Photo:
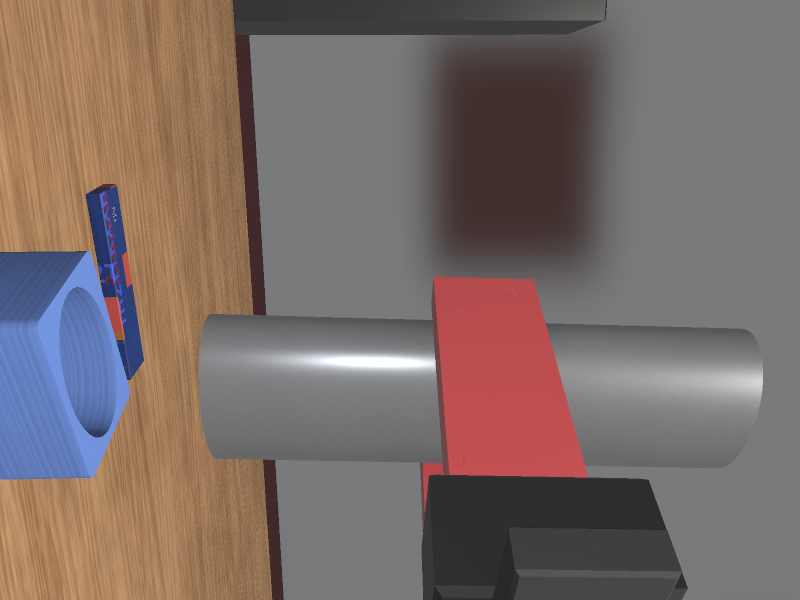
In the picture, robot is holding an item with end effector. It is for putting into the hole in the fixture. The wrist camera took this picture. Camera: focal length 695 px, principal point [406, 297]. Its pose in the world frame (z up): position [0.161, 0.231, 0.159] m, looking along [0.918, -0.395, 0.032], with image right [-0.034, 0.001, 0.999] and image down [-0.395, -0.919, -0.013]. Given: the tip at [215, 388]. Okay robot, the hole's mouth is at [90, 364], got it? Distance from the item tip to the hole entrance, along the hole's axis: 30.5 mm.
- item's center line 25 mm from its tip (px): [321, 390]
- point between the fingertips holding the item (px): [470, 363]
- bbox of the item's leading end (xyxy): [198, 313, 228, 458]
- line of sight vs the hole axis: 67°
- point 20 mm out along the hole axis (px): [174, 363]
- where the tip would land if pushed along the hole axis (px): [84, 390]
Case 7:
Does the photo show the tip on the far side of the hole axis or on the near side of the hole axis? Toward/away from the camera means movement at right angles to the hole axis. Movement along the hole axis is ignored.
near side
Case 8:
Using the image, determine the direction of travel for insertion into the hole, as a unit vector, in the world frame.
[0.00, 0.00, -1.00]
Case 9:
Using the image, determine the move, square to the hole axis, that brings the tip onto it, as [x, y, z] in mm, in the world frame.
[5.5, 3.9, 0.0]
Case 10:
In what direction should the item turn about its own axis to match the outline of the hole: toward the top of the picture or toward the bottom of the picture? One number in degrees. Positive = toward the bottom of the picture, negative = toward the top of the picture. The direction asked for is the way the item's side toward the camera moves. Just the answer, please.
-3
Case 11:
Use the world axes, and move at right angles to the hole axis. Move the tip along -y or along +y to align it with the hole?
+y
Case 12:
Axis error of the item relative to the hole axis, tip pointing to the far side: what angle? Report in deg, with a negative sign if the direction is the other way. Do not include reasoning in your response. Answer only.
-1
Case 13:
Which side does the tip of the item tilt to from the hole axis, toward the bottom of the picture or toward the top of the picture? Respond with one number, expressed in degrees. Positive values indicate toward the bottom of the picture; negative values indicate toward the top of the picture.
-2
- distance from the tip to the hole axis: 6.8 mm
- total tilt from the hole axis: 2°
